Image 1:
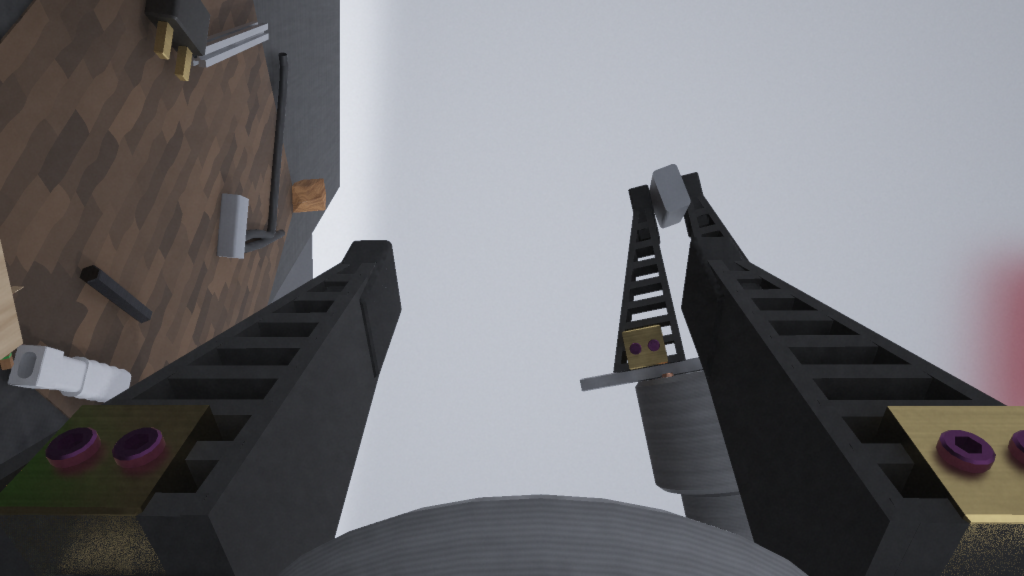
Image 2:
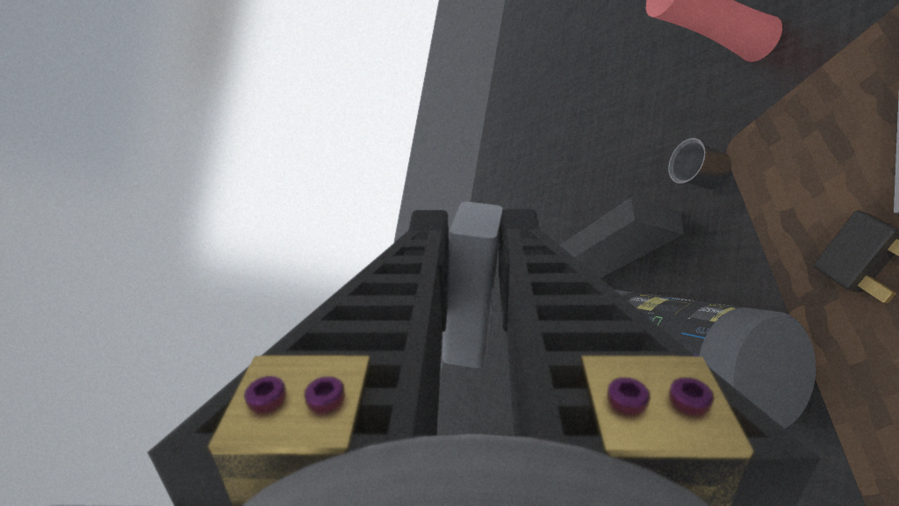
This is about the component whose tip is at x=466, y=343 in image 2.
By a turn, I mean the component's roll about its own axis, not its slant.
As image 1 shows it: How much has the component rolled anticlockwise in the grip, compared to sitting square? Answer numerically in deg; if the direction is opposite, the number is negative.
8
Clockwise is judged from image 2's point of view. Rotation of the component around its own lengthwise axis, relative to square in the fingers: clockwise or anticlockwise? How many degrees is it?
8° clockwise
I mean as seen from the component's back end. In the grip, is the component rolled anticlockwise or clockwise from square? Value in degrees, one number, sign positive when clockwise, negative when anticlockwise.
8
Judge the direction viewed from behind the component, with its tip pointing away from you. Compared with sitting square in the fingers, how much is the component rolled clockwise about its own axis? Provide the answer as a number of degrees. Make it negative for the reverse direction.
8
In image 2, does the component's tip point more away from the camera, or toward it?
Away
